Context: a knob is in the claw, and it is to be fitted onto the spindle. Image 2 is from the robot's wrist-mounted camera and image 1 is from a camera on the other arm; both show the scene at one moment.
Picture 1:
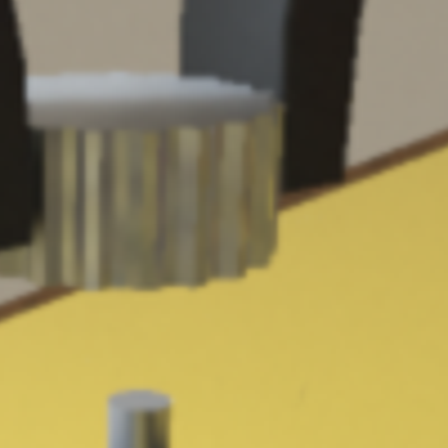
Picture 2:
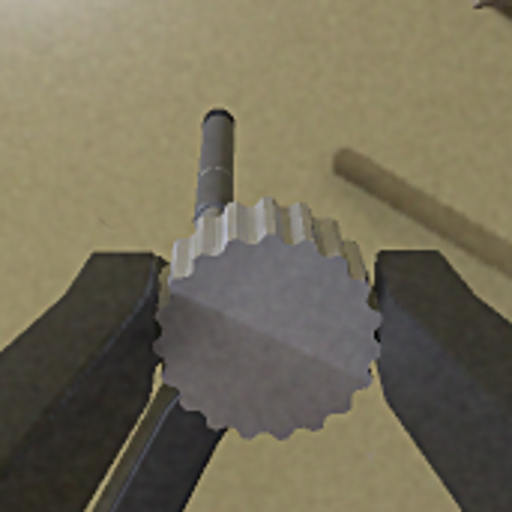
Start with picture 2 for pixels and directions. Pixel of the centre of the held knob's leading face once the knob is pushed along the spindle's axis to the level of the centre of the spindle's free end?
(263, 271)
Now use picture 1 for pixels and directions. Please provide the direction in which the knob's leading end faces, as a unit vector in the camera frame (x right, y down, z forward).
[-0.01, 0.93, 0.36]
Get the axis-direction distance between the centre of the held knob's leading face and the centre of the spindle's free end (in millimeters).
10.6 mm
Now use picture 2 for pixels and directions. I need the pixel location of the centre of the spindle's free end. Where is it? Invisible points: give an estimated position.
(206, 352)
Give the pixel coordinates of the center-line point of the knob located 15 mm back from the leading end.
(267, 340)
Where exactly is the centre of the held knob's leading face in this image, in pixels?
(264, 297)
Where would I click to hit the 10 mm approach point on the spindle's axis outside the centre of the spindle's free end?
(204, 380)
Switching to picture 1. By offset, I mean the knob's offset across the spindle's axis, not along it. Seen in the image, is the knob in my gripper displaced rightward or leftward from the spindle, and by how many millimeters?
Leftward, 2.1 mm
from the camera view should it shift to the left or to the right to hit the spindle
to the right
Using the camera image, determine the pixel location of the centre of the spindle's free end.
(139, 400)
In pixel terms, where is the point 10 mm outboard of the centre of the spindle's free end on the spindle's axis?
(139, 298)
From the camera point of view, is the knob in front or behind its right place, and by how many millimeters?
Behind, 17.0 mm
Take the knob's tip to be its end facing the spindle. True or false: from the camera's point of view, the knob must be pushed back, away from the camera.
False
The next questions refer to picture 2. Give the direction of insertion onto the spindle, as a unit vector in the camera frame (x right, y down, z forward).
[0.04, -0.36, 0.93]
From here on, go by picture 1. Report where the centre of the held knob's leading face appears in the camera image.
(117, 248)
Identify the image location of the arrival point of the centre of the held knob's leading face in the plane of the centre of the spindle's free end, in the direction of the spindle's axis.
(117, 347)
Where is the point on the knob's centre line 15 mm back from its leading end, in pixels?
(120, 100)
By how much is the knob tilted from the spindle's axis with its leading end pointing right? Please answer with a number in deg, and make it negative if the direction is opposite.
-1
